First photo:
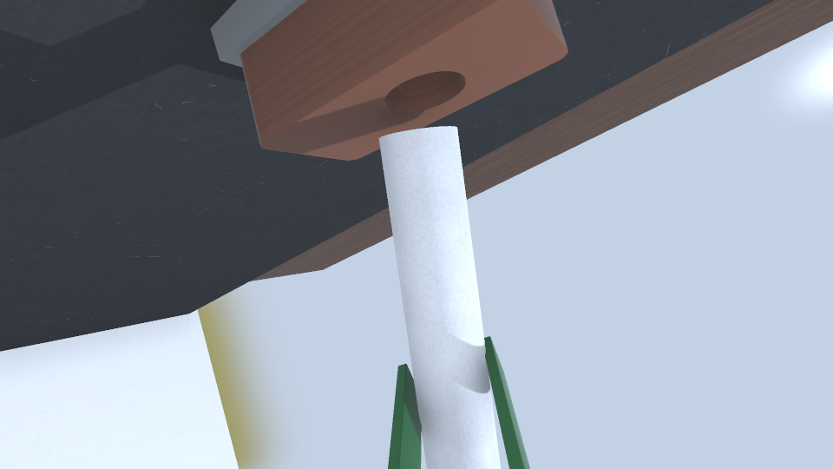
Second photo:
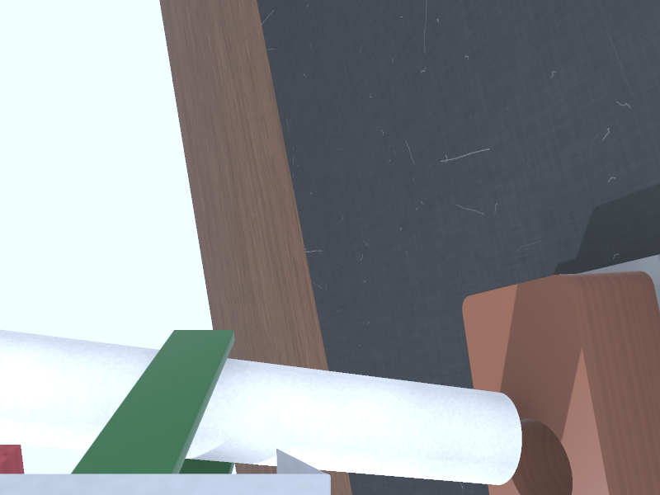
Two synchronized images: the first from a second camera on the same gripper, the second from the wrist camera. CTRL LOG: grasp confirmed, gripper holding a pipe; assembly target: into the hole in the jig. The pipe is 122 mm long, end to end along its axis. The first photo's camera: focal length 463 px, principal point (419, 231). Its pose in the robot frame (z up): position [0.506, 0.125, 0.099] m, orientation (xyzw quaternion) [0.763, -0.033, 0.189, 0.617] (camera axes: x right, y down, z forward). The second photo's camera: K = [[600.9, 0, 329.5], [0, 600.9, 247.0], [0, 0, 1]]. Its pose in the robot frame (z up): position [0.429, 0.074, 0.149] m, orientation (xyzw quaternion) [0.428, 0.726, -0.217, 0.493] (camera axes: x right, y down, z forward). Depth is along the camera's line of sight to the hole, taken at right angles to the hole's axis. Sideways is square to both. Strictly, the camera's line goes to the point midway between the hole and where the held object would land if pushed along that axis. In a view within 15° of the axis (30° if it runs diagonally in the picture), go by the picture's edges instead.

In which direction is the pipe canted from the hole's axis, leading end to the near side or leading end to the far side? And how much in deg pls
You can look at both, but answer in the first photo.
Near side, 12°

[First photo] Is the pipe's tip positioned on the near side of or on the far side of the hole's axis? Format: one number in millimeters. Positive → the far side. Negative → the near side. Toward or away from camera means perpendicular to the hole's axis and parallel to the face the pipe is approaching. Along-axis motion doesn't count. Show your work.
The first photo: leading end at (418, 133), hole at (424, 93)
The second photo: leading end at (496, 437), hole at (537, 465)
Let g be the gap along the axis, d the offset away from the first photo's camera, and s the offset to the right in the first photo
s ≈ -4.9 mm
In the first photo it looks 10.1 mm out along the axis: 0.92 g + 0.39 d + 0.01 s = 10.1
In the second photo it looks -8.6 mm across the axis (down is positive): -0.65 d + 0.76 s = -8.6
Solving: g = 7.9 mm, d = 7.5 mm
=> 7.5

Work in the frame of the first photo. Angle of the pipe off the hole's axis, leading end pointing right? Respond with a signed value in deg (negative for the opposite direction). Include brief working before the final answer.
Leading end at (418, 133)
50 mm back along its center line: (440, 300)
If it were straight, that would be at (464, 302)
The difference has a component of 23.9 px left
At about 3.46 px/mm, that's 23.9 / 3.46 = 6.9 mm
Its rear end leans asin(6.9 / 50) = 8° that way, so its leading end points right
=> 8
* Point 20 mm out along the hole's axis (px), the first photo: (444, 162)
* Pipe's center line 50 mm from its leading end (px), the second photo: (310, 417)
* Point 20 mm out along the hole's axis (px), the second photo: (472, 479)
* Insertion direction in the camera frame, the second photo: [0.91, -0.02, 0.40]
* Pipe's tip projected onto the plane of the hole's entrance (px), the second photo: (520, 433)
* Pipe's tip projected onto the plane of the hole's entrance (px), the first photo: (411, 108)

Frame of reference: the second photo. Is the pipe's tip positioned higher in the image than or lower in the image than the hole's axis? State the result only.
Higher

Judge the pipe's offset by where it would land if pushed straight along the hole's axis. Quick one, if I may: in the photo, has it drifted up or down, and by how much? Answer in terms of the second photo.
Up, 8.5 mm
